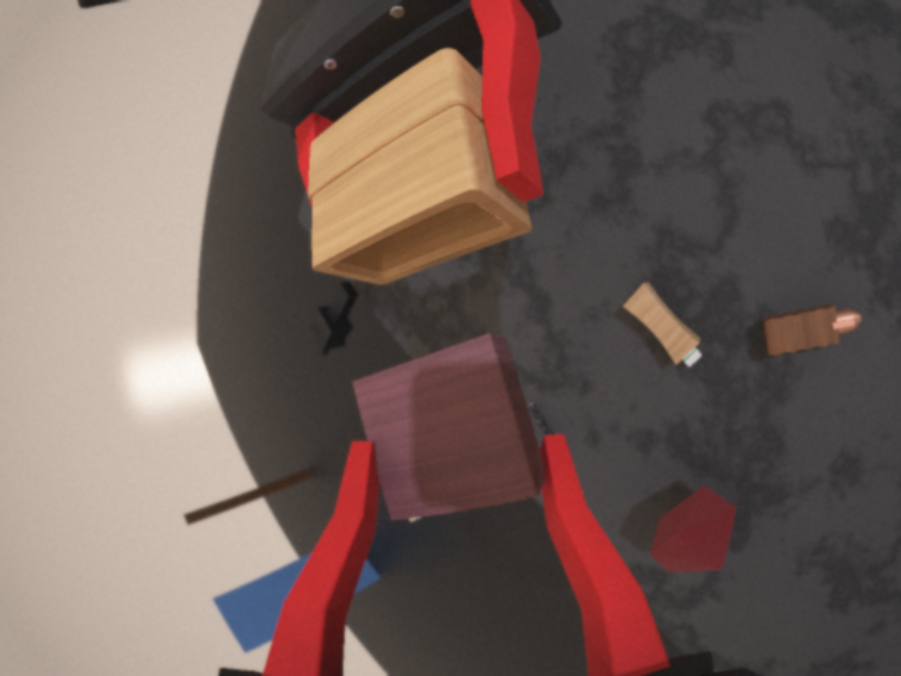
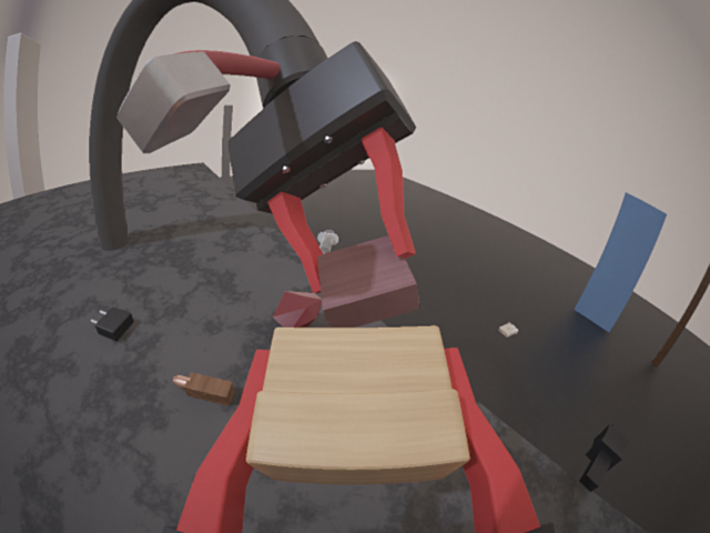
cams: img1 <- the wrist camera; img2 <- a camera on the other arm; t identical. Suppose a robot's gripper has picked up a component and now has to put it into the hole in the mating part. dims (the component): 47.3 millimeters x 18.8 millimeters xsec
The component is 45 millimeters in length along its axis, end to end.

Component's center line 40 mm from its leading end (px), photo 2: (360, 262)
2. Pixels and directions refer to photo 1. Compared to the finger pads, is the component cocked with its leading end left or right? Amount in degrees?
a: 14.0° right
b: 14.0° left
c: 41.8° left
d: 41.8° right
b
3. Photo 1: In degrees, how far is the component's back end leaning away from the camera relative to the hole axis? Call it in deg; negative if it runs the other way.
-2.5
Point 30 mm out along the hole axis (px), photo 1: (427, 349)
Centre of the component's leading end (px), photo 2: (373, 309)
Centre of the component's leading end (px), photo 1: (428, 360)
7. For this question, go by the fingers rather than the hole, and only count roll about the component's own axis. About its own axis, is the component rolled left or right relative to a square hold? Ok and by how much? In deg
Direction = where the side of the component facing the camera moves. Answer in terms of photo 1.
Left, 22.1°
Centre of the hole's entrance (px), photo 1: (416, 247)
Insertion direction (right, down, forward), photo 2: [0.00, 0.65, -0.76]
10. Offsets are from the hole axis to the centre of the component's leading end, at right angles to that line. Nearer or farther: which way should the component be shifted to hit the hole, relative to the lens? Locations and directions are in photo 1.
Nearer
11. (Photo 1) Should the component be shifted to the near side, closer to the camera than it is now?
Yes
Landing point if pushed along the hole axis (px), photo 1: (417, 263)
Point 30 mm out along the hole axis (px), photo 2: (356, 298)
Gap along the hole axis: 31.7 mm
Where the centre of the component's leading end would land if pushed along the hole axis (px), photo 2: (376, 365)
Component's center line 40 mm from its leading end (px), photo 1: (464, 485)
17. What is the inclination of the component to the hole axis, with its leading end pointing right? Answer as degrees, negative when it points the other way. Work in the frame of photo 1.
-8.8
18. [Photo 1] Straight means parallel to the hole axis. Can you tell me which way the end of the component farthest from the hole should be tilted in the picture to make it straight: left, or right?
Left
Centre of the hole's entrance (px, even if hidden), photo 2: (357, 352)
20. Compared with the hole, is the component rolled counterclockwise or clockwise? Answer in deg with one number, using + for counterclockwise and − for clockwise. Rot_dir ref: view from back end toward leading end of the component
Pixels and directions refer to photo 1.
-12.5
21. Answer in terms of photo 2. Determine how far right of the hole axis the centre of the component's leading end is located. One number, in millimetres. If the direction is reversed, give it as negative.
7.8
